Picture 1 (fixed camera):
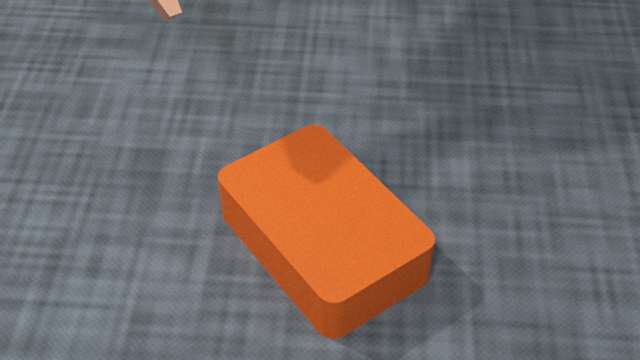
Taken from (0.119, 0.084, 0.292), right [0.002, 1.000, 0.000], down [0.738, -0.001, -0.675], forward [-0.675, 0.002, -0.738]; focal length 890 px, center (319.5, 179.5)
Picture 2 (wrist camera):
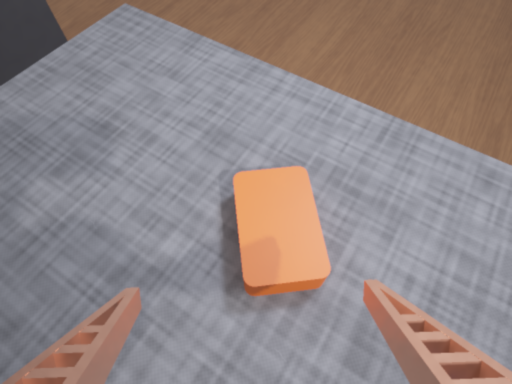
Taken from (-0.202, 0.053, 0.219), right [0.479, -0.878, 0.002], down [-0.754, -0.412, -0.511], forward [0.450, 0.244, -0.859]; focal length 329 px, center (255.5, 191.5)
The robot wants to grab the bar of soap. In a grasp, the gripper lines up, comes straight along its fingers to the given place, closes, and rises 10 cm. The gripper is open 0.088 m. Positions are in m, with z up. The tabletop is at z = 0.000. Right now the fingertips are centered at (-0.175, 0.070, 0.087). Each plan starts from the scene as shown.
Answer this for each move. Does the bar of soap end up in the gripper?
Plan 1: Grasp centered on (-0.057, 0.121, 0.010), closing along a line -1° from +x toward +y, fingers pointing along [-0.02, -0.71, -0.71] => No.
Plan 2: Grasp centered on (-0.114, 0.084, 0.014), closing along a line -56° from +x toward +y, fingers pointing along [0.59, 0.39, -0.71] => Yes.
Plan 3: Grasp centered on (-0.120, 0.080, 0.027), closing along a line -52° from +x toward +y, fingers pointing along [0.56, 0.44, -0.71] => No.
